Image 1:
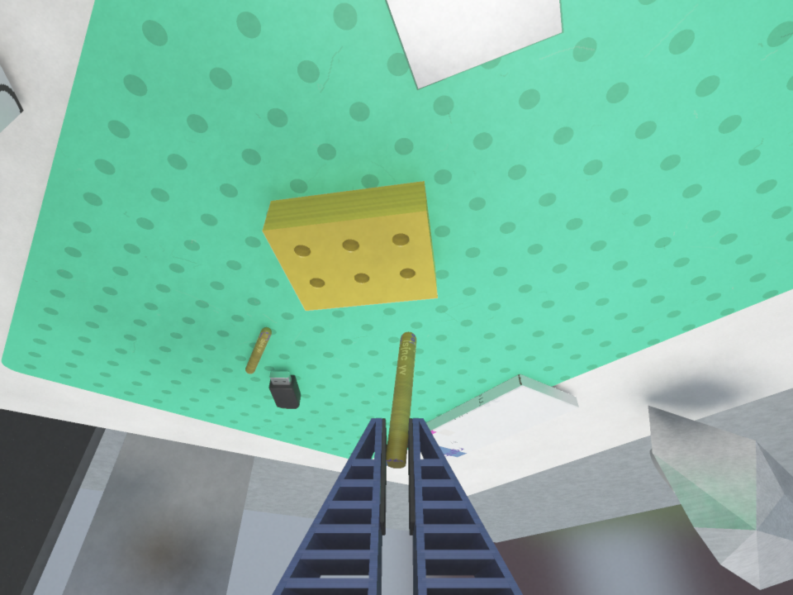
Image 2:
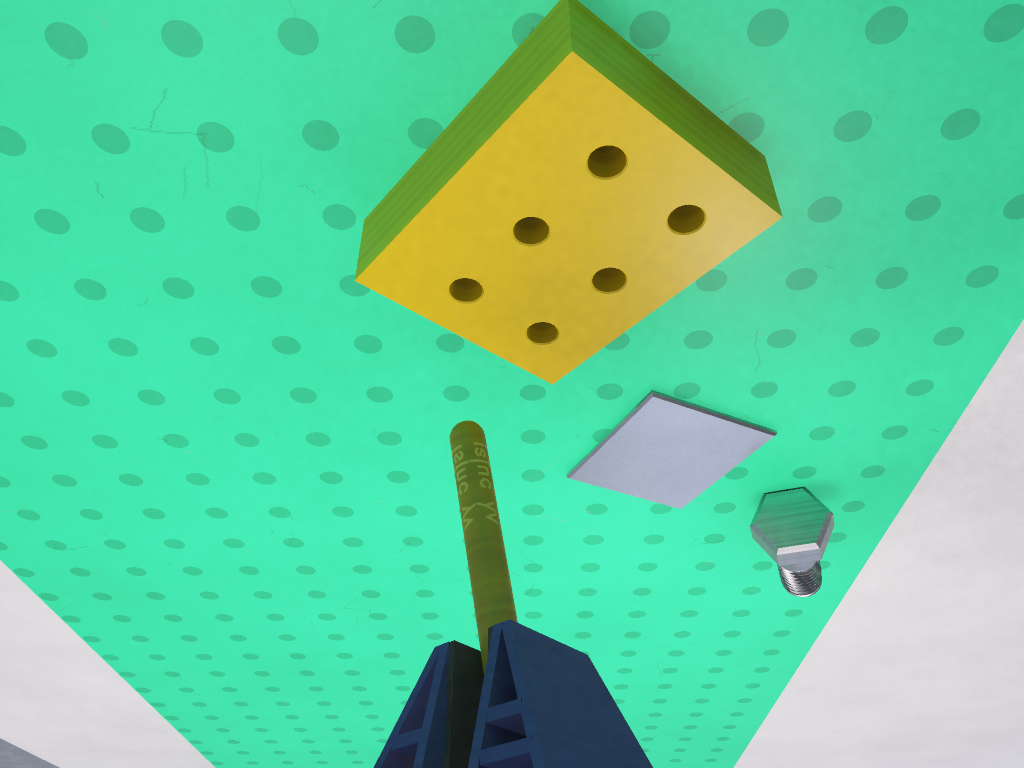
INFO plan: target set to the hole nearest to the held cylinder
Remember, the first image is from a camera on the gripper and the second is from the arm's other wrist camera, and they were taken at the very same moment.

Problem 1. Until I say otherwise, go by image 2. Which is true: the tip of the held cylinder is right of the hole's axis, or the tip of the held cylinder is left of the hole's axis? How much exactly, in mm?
right, 1 mm
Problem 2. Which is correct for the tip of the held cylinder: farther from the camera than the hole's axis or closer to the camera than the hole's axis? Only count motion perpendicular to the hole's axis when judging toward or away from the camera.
farther
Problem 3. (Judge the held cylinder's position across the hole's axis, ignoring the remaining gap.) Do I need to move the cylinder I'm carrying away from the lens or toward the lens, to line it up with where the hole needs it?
I need to move it toward the lens.
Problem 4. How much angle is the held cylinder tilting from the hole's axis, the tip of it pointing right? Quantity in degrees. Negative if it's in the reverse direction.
-10
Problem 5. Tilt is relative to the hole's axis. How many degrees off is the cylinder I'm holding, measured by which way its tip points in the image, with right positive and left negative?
-10°
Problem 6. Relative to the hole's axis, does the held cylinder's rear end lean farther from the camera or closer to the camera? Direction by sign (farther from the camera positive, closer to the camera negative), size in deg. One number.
1
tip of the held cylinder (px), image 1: (409, 333)
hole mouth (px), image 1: (407, 274)
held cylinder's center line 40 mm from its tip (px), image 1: (397, 444)
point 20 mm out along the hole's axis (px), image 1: (408, 316)
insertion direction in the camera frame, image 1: [0.00, -0.78, 0.62]
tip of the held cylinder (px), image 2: (465, 423)
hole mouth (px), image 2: (465, 291)
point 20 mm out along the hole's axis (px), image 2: (461, 379)
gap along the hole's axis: 28 mm
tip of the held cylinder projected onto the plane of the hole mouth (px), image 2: (470, 295)
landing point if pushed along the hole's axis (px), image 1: (407, 271)
